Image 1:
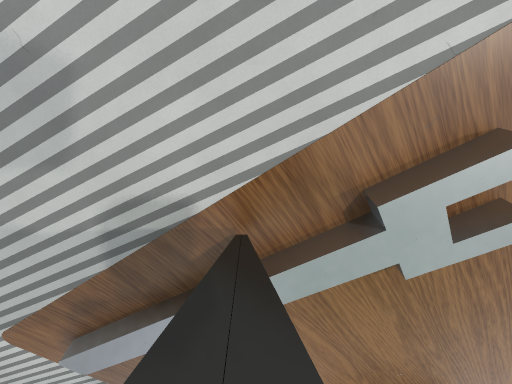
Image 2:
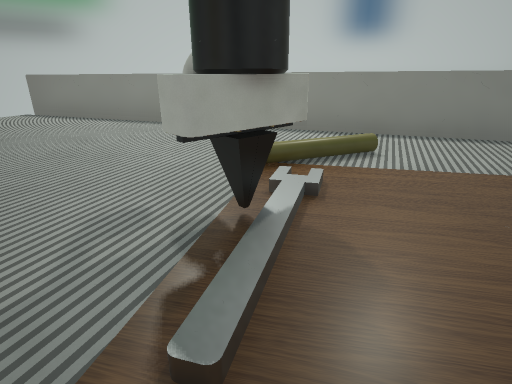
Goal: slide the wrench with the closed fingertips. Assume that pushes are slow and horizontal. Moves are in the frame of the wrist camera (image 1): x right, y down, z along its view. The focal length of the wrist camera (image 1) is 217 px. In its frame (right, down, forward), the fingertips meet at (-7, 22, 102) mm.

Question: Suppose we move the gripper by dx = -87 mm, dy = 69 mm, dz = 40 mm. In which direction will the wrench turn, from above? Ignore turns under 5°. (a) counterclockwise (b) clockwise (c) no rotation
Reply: c

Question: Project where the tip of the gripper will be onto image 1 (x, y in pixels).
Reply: (112, 332)
